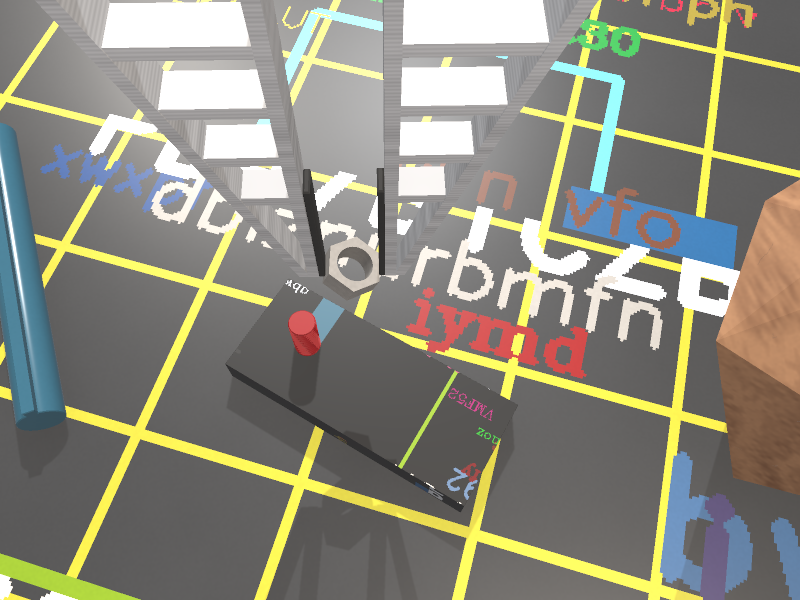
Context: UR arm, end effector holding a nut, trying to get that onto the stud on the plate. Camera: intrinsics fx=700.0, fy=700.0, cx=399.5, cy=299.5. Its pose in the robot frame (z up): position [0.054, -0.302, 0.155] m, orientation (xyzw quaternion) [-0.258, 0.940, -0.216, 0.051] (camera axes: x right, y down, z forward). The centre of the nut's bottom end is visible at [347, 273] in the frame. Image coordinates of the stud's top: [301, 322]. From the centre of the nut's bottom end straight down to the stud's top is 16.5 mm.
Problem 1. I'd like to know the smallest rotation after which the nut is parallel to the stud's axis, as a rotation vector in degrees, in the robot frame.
[-5, 18, 0]
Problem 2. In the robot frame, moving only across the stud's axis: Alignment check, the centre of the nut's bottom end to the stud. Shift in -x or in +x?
+x
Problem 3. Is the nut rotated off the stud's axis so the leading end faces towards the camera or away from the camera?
away
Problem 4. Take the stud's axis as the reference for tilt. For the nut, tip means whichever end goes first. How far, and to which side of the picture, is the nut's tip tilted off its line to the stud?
17° to the left
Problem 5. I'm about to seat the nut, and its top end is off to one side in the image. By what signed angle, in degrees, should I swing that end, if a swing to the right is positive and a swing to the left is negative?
-17°
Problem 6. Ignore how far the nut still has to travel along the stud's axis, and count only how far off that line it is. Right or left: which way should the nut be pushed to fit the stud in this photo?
It should be pushed to the left.
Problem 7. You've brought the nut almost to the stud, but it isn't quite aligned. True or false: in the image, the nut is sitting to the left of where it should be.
False
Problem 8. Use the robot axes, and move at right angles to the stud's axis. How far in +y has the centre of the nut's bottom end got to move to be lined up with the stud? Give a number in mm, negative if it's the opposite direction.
7.8
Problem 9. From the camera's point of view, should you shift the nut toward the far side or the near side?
The near side
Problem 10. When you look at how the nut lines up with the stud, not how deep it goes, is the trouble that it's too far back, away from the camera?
Yes
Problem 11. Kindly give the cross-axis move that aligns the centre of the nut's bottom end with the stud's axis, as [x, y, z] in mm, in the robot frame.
[7.5, 7.8, 0.0]
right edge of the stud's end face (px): [315, 320]
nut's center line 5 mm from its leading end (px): [354, 264]
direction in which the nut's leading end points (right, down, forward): [-0.33, 0.33, 0.88]
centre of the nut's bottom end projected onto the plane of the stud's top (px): [351, 310]
